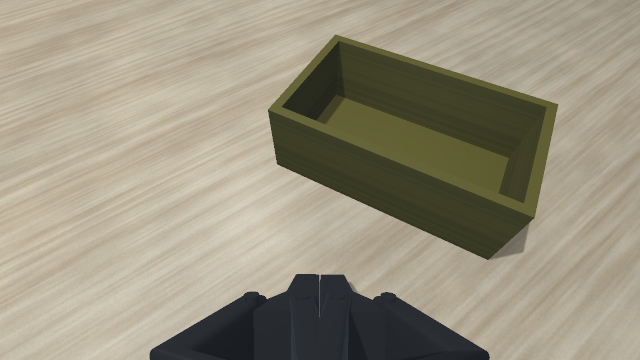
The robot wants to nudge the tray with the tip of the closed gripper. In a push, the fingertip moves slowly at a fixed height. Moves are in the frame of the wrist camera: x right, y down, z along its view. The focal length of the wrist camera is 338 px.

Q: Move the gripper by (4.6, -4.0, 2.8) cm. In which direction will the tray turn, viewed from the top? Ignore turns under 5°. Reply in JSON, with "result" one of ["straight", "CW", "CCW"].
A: {"result": "CCW"}

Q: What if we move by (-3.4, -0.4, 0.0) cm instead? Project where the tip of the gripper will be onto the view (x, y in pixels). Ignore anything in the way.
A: (229, 282)

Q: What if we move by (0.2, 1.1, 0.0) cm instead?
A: (324, 321)

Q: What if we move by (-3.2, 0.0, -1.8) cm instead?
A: (220, 312)

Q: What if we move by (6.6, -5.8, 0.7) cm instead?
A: (489, 139)
